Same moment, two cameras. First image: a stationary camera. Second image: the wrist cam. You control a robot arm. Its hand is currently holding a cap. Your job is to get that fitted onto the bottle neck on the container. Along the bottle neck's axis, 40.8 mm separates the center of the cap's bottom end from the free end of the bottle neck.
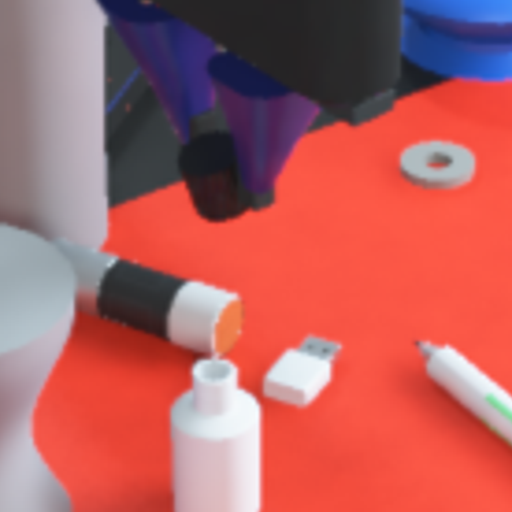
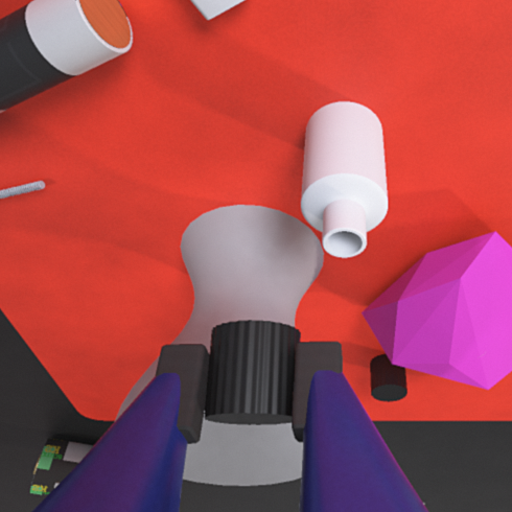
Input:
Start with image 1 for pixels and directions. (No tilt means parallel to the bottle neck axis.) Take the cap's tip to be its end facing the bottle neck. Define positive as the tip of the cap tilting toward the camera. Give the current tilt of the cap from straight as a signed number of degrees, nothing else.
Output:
-11

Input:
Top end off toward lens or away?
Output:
toward

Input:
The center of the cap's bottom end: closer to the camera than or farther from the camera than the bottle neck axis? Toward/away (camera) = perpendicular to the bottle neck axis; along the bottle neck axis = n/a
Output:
Farther

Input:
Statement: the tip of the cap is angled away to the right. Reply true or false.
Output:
true

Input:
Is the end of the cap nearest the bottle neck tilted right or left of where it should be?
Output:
right

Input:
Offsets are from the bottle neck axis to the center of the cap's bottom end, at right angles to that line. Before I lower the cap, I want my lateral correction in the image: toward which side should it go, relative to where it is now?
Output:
The left.
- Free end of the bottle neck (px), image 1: (213, 370)
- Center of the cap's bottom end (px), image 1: (225, 199)
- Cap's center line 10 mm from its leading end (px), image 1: (216, 173)
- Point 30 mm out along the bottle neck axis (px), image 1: (212, 282)
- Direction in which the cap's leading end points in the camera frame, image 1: [0.29, 0.56, 0.78]
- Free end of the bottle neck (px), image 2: (344, 243)
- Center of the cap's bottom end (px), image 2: (256, 332)
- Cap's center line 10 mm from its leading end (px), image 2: (254, 380)
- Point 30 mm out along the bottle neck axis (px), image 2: (344, 334)
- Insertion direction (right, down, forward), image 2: [0.01, -0.74, 0.68]
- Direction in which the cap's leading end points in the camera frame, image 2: [0.00, -0.91, 0.41]
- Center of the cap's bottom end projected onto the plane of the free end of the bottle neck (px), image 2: (272, 198)
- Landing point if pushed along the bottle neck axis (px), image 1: (227, 321)
